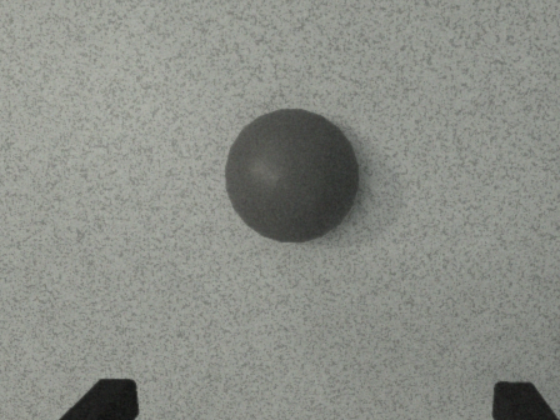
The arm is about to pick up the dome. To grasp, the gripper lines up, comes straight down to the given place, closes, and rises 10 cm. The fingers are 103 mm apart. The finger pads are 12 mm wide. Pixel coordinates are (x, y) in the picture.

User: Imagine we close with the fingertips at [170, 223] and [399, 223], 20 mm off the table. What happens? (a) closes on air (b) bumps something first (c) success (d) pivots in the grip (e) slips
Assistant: e
